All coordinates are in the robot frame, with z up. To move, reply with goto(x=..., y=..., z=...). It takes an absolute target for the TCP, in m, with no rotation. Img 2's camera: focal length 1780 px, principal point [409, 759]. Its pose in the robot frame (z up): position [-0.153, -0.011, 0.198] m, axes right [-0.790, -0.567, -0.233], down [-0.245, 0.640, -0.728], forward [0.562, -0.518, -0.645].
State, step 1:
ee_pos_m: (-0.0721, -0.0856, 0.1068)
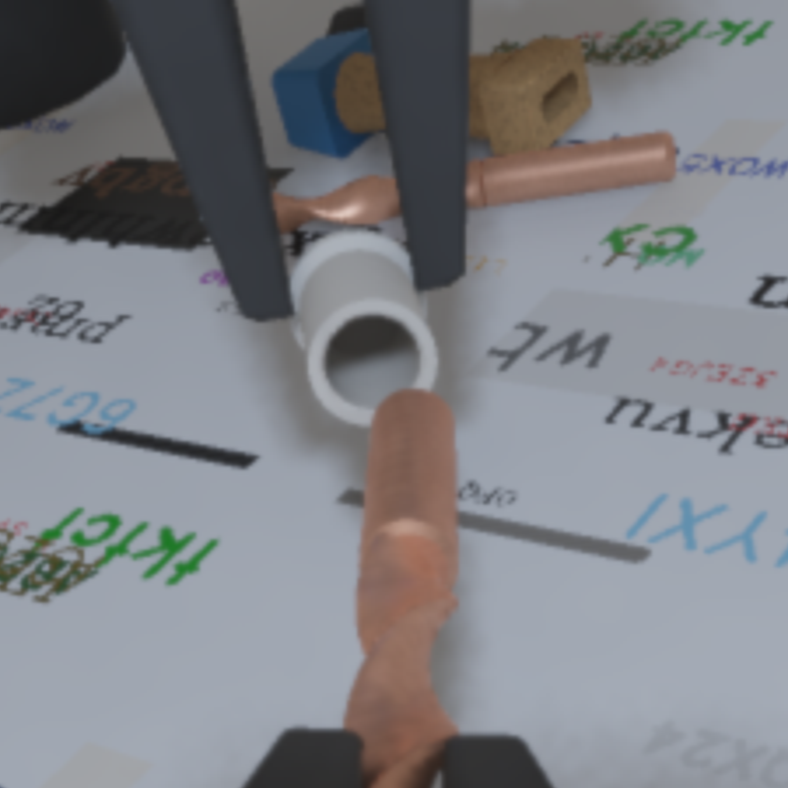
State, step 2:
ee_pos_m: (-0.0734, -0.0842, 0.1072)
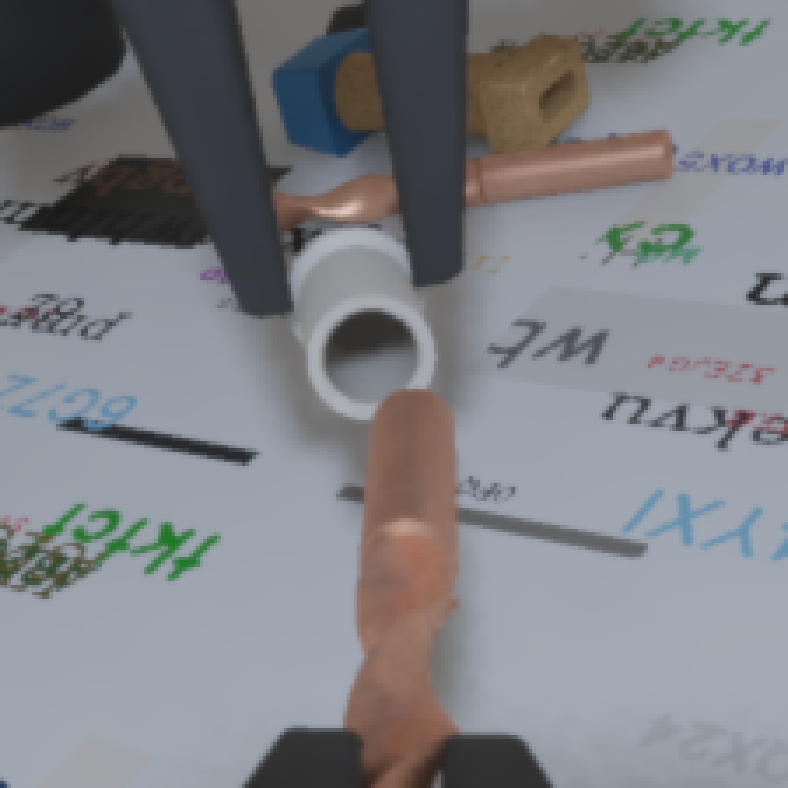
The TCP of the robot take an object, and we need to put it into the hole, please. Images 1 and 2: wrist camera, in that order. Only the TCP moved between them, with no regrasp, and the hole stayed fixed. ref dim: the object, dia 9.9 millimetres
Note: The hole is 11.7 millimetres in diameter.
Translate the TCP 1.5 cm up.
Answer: goto(x=-0.0734, y=-0.0842, z=0.1222)

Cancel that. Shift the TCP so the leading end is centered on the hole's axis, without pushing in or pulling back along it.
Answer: goto(x=-0.0710, y=-0.0830, z=0.1121)
